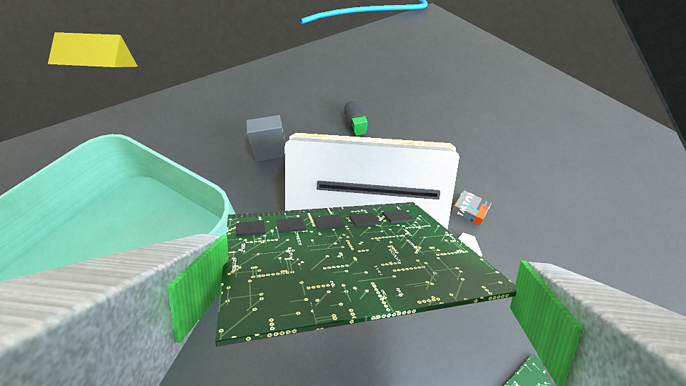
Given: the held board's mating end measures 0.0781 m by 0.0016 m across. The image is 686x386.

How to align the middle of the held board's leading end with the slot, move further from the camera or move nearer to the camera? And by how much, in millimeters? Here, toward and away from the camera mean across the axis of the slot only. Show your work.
Leading end at [327, 209], slot at [377, 190]
Gap along the axis ≈ 85.8 mm
Pushed straight in, it lands at [347, 163]
Its miss has a component of 20.4 px nearer to the camera
Scale that way ≈ 1.45 px/mm
Offset = 20.4 / 1.45 = 14.1 mm
Answer: 14.1 mm further
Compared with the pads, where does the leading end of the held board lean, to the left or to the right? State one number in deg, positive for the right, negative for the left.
-22
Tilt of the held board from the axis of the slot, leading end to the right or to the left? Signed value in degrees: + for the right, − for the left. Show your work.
Leading end at [327, 209]
50 mm back along its center line: [368, 280]
If it were straight, that would be at [300, 274]
The difference has a component of 68.4 px to the right
At about 3.64 px/mm, that's 68.4 / 3.64 = 18.8 mm
Its back end leans asin(18.8 / 50) = 22° that way, so its leading end points to the left
Answer: -22
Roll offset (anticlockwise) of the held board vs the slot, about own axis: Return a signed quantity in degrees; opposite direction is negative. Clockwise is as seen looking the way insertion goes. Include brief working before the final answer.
Across its leading end, its midline runs from [233, 216] to [409, 203]
Matched to the slot, that would run from [232, 215] to [409, 204]
So it's rolled about 1° anticlockwise
Answer: 1
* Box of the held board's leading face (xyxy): [232, 202, 409, 217]
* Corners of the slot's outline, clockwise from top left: [320, 184], [436, 193], [435, 196], [320, 187]
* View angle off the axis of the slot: 17°
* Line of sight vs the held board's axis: 27°
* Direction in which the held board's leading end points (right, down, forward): [-0.27, -0.35, 0.90]
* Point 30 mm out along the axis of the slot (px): [377, 205]
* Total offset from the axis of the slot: 27.1 mm
